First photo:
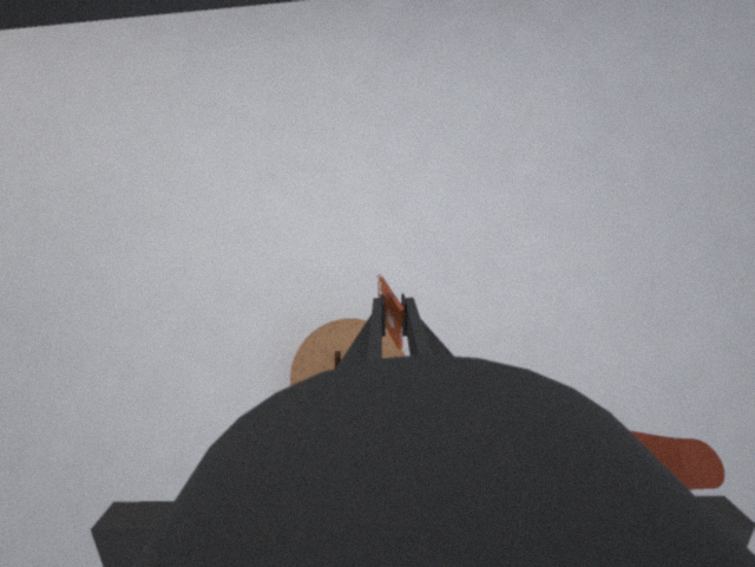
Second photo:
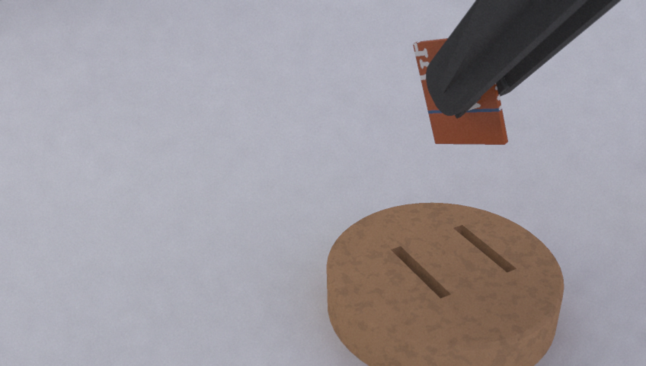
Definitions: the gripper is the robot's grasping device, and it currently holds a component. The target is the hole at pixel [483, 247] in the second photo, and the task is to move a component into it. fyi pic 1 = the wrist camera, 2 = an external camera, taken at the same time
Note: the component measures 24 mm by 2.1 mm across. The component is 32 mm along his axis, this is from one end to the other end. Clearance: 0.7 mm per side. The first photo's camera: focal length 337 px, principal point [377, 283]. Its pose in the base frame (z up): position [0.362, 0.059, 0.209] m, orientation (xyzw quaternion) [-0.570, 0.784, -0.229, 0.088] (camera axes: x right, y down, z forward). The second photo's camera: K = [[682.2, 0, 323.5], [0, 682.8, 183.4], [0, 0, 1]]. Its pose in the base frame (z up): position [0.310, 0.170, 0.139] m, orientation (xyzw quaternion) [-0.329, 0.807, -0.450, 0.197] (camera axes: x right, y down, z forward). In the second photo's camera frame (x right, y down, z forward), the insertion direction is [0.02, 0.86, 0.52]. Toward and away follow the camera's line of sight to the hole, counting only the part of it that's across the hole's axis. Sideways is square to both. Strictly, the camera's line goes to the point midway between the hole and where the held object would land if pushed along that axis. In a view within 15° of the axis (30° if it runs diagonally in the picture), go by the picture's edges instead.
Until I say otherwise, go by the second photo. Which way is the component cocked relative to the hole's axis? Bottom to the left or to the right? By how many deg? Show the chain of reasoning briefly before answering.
Bottom at [470, 143]
10 mm back along its center line: [463, 111]
If it were straight, that would be at [473, 112]
The difference has a component of 9.7 px to the left
At about 3.49 px/mm, that's 9.7 / 3.49 = 2.8 mm
Its back end leans asin(2.8 / 10) = 16° that way, so its bottom points to the right
So: Right, 16°
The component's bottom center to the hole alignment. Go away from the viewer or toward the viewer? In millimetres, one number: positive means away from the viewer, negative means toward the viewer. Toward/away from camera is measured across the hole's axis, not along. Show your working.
The second photo: bottom at [470, 143], hole at [483, 247]
The first photo: bottom at [390, 332], hole at [378, 372]
Let g be the gap along the axis, d the offset away from the second photo's camera, and s the offset to the right in the second photo
s ≈ -7.2 mm
In the second photo it looks 30.2 mm out along the axis: 0.81 g + 0.58 d + 0.01 s = 30.2
In the first photo it looks 20.8 mm out along the axis: 0.25 g + 0.95 d - 0.18 s = 20.8
Solving: g = 27.9 mm, d = 13.2 mm
So: -13.2
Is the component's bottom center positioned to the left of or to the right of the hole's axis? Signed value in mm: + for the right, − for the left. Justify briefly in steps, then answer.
Bottom at [470, 143], hole at [483, 247]
Gap along the axis ≈ 27.9 mm
Pushed straight in, it lands at [462, 220]
Its miss has a component of 23.7 px to the left
Scale that way ≈ 3.3 px/mm
Offset = 23.7 / 3.3 = 7.2 mm
So: -7.2
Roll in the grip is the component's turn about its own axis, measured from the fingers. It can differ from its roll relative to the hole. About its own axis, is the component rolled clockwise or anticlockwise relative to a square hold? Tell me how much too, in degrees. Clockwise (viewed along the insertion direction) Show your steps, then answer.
Across its bottom, its midline runs from [437, 143] to [506, 143]
Square in the fingers, that would run from [448, 136] to [494, 150]
So it's rolled about 25° anticlockwise
So: Anticlockwise, 25°
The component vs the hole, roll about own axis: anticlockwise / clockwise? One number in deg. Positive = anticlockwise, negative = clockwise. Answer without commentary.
22
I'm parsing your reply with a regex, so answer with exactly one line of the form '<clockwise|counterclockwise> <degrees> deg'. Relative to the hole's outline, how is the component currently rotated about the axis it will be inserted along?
counterclockwise 22 deg
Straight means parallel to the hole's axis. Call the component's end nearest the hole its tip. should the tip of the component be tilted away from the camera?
yes
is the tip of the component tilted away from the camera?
no
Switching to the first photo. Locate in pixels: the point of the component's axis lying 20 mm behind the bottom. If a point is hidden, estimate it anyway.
[390, 307]
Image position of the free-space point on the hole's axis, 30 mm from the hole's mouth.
[385, 358]
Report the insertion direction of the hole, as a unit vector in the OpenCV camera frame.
[-0.12, 0.46, 0.88]
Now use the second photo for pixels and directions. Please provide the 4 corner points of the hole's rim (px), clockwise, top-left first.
[453, 228], [462, 224], [516, 268], [507, 272]
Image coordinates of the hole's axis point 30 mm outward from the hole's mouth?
[494, 160]
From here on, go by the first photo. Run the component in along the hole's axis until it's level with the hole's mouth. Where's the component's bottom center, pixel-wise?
[382, 347]
